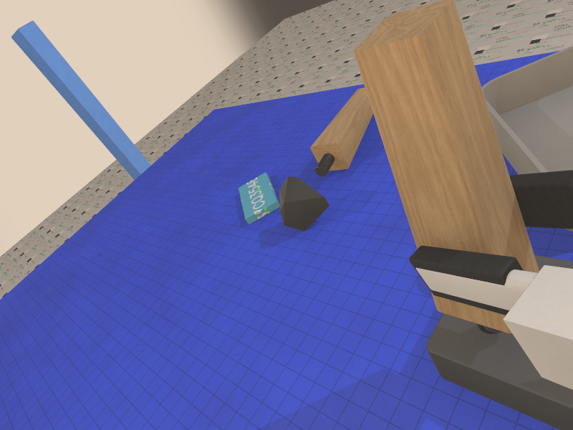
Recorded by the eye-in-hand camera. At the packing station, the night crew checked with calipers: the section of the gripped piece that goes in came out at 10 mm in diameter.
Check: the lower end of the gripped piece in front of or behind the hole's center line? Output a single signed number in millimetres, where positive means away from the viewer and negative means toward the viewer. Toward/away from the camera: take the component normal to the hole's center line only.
-4

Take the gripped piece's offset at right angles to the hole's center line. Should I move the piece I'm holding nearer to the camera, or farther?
I should move it farther.

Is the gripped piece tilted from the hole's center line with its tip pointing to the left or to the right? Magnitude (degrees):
0°
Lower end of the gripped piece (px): (496, 321)
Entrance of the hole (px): (491, 321)
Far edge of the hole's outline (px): (487, 310)
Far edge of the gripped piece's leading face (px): (492, 310)
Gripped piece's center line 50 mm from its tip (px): (465, 224)
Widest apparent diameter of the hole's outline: 31 px
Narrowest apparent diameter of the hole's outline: 24 px
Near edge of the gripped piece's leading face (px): (500, 333)
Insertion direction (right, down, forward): [0.46, 0.72, 0.53]
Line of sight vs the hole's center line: 35°
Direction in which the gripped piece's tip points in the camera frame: [0.46, 0.72, 0.53]
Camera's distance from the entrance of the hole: 17.5 cm
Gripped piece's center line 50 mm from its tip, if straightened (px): (465, 224)
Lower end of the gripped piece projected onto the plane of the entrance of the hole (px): (498, 329)
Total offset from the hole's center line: 4 mm
